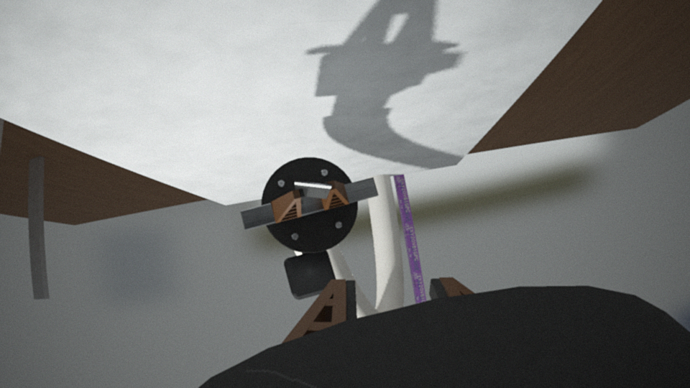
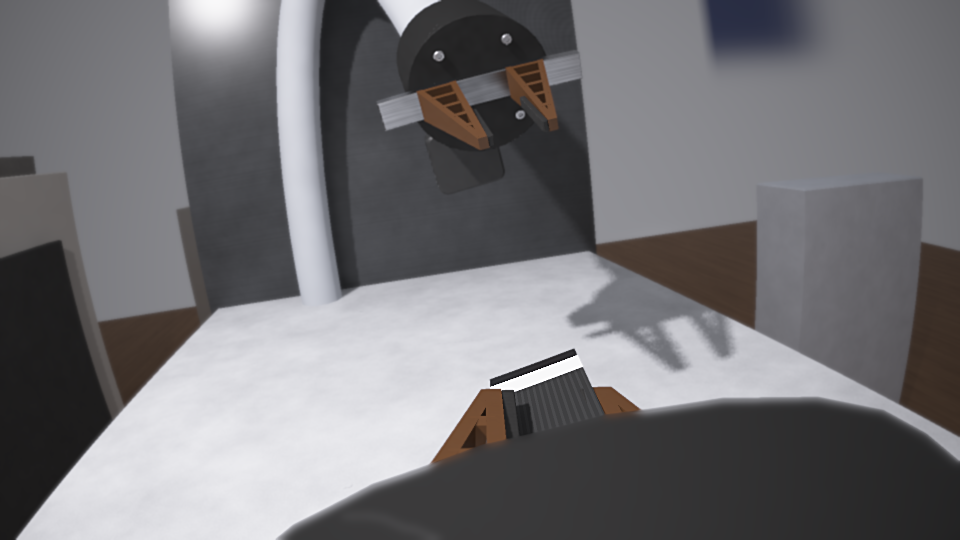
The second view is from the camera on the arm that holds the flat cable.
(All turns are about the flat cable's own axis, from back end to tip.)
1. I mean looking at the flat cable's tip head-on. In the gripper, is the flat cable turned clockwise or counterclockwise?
clockwise
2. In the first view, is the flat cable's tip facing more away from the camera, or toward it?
toward
